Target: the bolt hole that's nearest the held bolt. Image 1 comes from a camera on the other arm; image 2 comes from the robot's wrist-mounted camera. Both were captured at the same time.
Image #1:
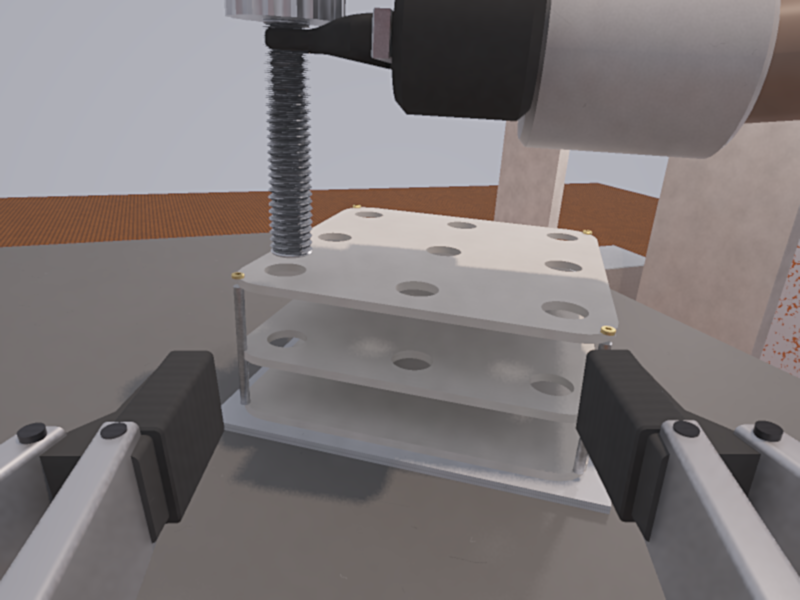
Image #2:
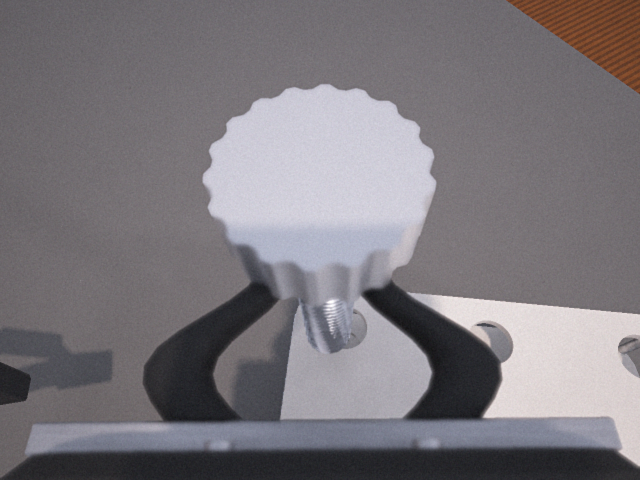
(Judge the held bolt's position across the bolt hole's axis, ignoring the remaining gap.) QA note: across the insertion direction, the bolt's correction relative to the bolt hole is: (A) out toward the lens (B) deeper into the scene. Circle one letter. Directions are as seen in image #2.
B

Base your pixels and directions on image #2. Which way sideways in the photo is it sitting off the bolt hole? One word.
left

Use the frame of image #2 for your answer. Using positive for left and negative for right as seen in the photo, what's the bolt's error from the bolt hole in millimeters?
+7.5 mm

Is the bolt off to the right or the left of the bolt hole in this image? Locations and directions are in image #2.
The left
